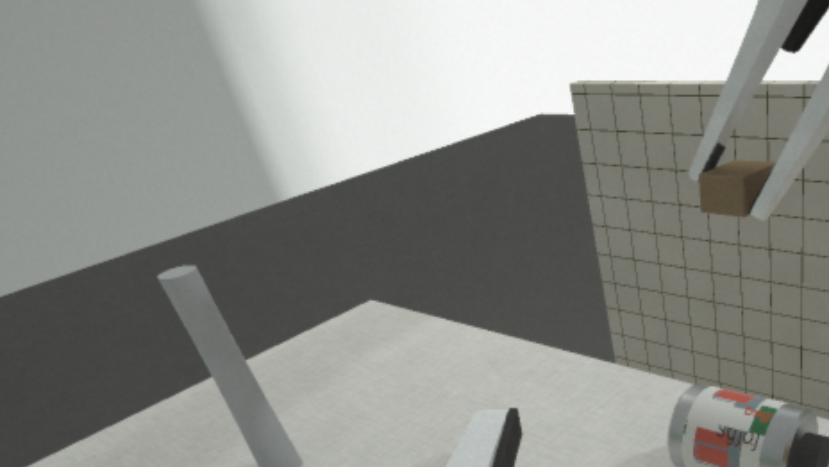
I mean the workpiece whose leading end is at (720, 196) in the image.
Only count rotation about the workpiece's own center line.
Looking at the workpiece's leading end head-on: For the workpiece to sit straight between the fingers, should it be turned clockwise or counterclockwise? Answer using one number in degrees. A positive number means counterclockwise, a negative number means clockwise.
-23
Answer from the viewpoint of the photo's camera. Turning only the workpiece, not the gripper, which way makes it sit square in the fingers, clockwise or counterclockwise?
Clockwise
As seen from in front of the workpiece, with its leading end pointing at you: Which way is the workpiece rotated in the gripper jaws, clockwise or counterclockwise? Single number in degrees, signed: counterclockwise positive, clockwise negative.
23
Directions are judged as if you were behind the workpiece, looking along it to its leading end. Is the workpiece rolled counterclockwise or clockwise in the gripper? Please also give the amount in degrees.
23 degrees clockwise
